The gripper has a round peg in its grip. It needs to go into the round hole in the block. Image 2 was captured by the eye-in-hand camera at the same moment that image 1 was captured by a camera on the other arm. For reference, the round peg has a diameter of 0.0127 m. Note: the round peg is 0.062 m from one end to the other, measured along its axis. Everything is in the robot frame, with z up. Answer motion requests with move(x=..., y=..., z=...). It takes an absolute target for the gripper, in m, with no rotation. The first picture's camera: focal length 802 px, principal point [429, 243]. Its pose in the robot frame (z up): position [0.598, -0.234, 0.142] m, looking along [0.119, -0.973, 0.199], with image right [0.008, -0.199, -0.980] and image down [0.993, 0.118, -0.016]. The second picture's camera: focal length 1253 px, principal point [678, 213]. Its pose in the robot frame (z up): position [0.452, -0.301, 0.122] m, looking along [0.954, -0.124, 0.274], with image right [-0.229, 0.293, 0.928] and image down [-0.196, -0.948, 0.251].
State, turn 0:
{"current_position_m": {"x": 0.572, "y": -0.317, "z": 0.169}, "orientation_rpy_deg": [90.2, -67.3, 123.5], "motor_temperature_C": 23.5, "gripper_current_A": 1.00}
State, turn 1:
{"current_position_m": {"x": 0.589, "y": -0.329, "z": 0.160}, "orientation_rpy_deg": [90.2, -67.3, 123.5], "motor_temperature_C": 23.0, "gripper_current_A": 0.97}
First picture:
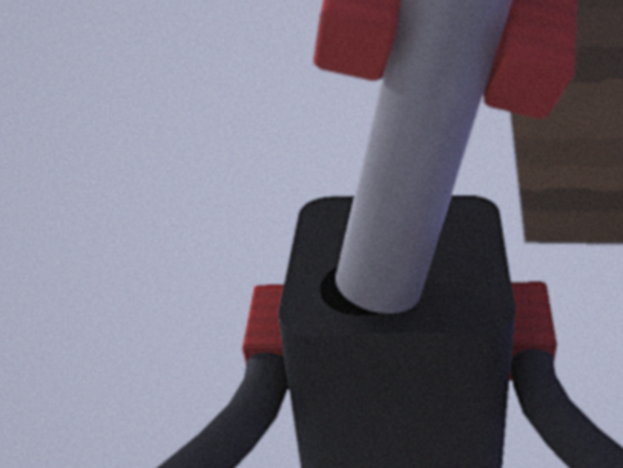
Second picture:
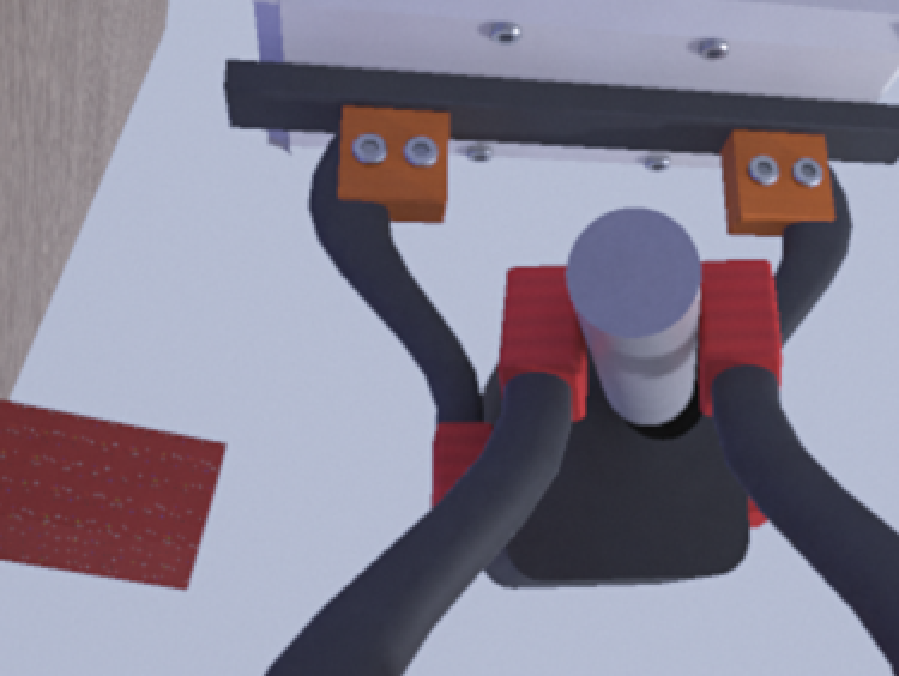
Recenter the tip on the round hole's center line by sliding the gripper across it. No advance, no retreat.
move(x=0.588, y=-0.330, z=0.162)
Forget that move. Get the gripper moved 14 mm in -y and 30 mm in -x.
move(x=0.559, y=-0.343, z=0.160)
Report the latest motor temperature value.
23.0 C
